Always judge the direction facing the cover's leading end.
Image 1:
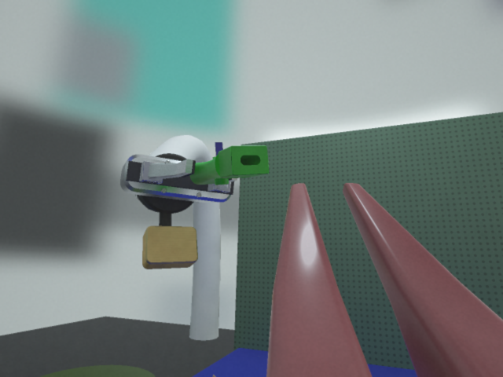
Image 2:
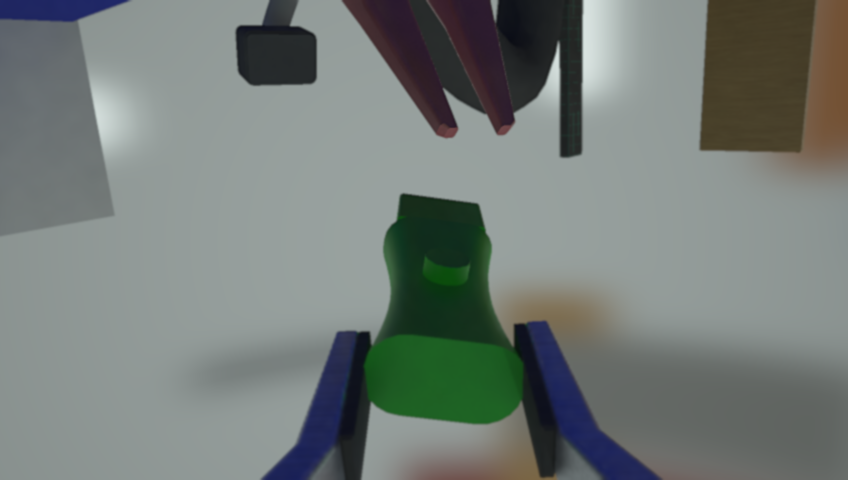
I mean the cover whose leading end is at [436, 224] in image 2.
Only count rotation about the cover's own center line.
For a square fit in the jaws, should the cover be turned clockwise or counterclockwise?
clockwise
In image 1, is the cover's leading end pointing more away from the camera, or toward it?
toward
